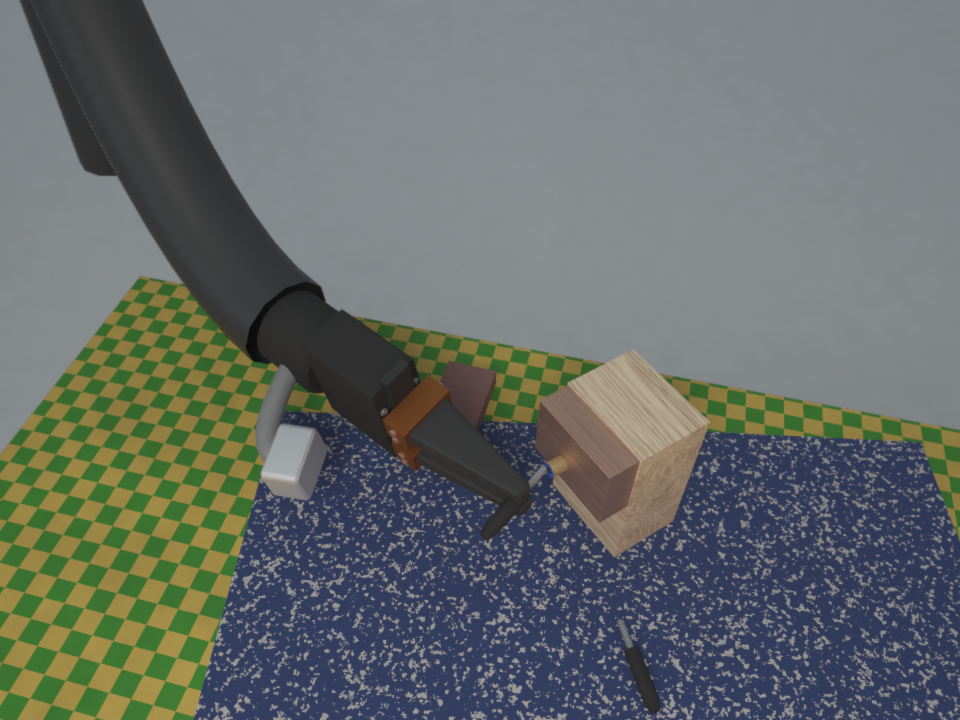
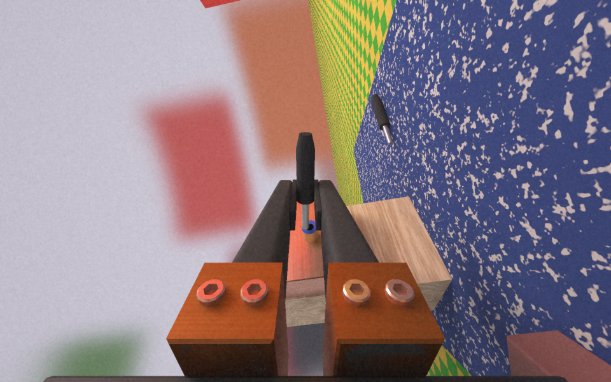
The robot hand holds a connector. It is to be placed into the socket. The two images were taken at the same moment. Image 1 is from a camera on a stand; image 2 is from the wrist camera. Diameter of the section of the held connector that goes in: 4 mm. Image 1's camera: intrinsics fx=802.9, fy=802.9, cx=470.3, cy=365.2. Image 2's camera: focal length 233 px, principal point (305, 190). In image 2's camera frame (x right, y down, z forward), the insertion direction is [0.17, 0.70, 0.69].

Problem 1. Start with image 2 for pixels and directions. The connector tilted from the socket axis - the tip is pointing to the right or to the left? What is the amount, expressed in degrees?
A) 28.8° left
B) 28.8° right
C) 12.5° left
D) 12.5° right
C
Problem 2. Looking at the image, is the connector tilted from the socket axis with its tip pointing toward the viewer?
Yes
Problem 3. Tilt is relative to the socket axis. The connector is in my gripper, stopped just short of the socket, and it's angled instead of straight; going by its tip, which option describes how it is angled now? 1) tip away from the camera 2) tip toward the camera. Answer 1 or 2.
2
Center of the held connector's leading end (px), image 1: (545, 467)
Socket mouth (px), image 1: (548, 470)
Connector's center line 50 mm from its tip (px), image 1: (486, 533)
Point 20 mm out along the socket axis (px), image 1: (519, 486)
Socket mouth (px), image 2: (309, 226)
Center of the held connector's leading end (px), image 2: (305, 228)
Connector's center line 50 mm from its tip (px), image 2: (305, 138)
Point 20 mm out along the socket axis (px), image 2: (303, 203)
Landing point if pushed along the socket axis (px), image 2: (305, 229)
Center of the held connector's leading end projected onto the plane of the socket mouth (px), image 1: (547, 466)
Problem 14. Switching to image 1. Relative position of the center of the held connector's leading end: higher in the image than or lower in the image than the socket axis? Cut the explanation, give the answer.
Higher
